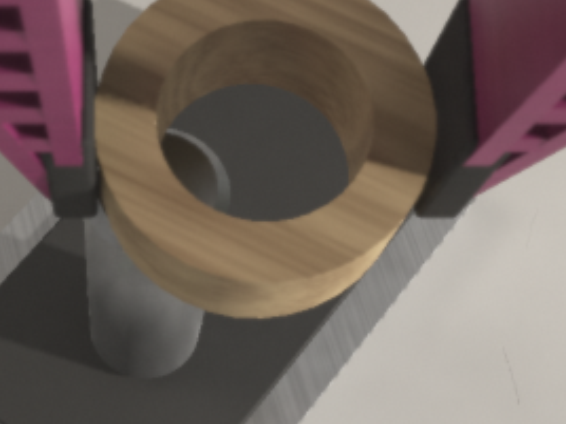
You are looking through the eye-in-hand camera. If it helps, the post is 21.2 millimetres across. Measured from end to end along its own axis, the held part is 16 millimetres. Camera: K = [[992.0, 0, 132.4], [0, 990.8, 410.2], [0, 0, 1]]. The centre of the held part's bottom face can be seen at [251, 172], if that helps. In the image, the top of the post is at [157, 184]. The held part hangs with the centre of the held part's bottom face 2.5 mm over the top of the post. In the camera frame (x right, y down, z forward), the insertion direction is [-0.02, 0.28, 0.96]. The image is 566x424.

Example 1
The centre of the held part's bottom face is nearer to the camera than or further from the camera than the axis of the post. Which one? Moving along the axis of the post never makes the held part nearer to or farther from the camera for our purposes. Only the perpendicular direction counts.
Further

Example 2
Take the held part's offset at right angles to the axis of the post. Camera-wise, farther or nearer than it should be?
Farther

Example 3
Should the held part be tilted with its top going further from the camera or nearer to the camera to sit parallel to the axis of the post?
Further

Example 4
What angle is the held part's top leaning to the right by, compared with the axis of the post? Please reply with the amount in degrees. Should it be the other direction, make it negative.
-1

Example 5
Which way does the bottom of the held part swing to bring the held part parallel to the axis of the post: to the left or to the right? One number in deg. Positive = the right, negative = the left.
-1

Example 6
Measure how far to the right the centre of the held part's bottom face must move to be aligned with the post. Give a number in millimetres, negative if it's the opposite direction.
-13
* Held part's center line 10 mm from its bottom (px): [259, 140]
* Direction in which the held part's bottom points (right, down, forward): [0.02, 0.18, 0.98]
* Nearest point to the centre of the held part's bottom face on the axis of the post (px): [157, 175]
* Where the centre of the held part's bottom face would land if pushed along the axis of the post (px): [249, 181]
